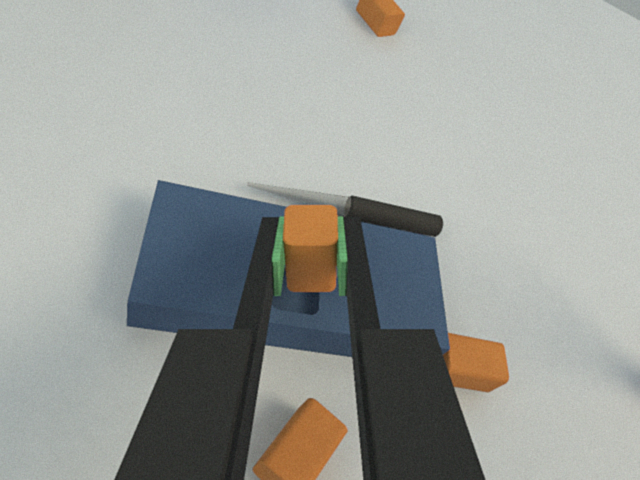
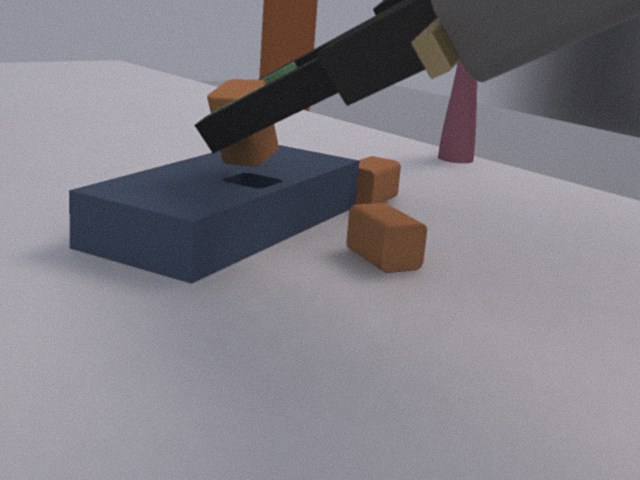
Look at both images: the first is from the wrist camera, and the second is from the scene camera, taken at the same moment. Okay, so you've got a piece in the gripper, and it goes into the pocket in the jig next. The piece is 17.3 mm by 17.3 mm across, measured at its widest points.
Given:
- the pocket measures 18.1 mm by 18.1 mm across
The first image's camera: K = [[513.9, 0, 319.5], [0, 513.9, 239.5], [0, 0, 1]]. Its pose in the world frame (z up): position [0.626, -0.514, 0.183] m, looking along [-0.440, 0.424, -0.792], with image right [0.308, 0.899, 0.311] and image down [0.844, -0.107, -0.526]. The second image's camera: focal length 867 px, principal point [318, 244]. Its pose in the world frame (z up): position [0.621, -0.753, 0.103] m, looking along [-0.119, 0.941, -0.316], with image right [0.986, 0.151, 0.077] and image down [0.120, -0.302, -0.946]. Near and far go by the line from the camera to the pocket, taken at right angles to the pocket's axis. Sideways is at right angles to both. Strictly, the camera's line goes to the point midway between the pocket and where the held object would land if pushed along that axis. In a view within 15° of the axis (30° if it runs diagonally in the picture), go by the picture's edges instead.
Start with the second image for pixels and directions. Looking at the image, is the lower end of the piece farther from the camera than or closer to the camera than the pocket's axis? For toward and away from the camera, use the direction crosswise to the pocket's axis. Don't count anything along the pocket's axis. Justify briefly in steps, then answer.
The second image: lower end at [251, 155], pocket at [252, 180]
The first image: lower end at [311, 272], pocket at [296, 290]
Let g be the gap along the axis, d the offset away from the second image's camera, and s the offset to the right in the second image
s ≈ -1.1 mm
In the second image it looks 9.4 mm out along the axis: 0.97 g + 0.25 d = 9.4
In the first image it looks 8.2 mm out along the axis: 0.52 g + 0.72 d - 0.46 s = 8.2
Solving: g = 8.5 mm, d = 4.5 mm
=> Farther

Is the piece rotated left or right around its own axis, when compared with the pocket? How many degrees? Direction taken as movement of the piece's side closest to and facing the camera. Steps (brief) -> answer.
Across its lower end, its midline runs from [233, 153] to [269, 156]
Matched to the pocket, that would run from [233, 153] to [269, 156]
So it's rolled about 0°
=> 0°

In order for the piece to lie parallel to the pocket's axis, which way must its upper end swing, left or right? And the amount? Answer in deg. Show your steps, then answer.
Lower end at [251, 155]
20 mm back along its center line: [240, 106]
If it were straight, that would be at [254, 102]
The difference has a component of 13.6 px left
At about 2.74 px/mm, that's 13.6 / 2.74 = 5.0 mm
Its upper end leans asin(5.0 / 20) = 14° that way, so its lower end points right
=> Right, 14°

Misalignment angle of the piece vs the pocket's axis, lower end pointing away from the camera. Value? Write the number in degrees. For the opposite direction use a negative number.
13
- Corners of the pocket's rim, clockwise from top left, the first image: [273, 264], [319, 273], [318, 316], [270, 308]
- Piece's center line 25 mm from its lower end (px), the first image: [310, 227]
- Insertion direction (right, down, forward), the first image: [-0.31, 0.53, 0.79]
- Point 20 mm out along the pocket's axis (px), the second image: [255, 127]
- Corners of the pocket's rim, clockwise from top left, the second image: [218, 180], [245, 171], [285, 180], [260, 189]
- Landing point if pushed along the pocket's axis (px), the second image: [249, 177]
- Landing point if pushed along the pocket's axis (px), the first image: [304, 283]
